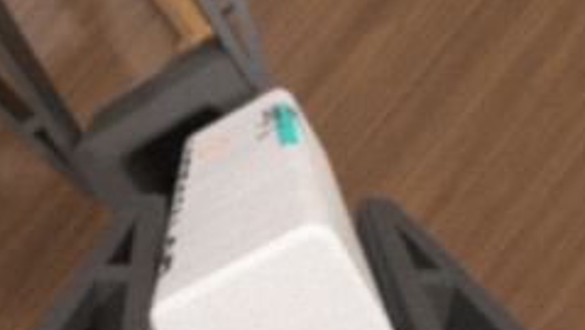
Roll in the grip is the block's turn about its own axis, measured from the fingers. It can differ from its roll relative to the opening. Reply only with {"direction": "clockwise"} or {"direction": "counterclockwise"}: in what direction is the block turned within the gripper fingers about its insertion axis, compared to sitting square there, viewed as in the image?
{"direction": "counterclockwise"}
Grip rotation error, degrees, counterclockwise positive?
+32°
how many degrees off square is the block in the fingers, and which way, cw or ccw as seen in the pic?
32° ccw
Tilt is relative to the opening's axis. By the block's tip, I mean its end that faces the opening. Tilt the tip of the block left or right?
Left
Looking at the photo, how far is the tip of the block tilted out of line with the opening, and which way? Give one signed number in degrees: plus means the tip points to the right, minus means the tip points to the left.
3°
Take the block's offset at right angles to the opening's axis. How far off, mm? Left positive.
-12.4 mm
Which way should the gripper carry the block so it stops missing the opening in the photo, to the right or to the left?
It should carry it to the left.
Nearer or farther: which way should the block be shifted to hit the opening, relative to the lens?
Farther
